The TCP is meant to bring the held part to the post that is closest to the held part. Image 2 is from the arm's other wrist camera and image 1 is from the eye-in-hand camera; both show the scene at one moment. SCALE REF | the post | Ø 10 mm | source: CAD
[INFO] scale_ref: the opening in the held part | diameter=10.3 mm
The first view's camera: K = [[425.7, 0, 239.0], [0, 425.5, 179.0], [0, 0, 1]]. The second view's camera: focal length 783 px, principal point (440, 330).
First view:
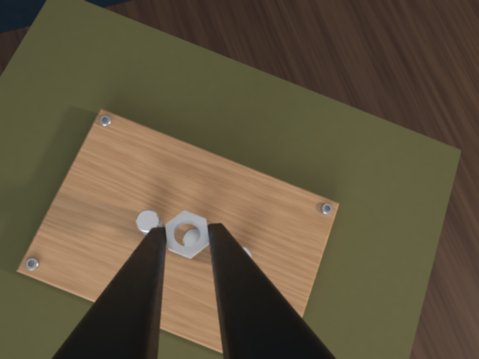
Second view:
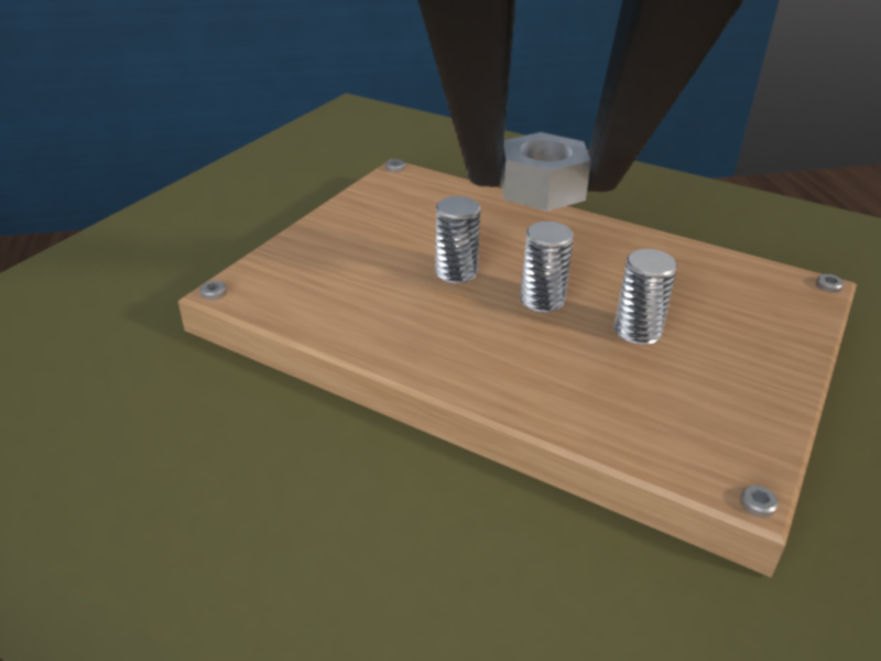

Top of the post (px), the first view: (194, 239)
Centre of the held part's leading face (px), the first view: (187, 236)
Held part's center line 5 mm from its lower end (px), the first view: (187, 234)
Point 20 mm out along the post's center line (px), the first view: (193, 233)
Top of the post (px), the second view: (550, 231)
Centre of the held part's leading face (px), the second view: (541, 190)
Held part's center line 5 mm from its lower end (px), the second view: (544, 167)
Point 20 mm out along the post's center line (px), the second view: (560, 140)
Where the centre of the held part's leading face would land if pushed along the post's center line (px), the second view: (537, 230)
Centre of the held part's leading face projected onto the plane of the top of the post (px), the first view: (188, 238)
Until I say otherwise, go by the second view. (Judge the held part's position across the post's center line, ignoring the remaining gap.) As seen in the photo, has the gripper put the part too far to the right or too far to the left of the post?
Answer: It has put it too far to the left.
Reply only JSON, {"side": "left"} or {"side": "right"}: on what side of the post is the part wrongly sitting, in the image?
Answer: {"side": "left"}
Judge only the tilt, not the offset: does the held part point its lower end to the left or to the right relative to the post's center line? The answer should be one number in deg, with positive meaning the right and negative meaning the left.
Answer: 0
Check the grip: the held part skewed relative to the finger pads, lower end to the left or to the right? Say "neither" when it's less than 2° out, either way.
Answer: neither
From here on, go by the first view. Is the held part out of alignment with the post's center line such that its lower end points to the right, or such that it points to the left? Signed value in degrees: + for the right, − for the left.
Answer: 0
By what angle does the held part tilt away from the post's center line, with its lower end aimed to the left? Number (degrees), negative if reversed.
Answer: 0
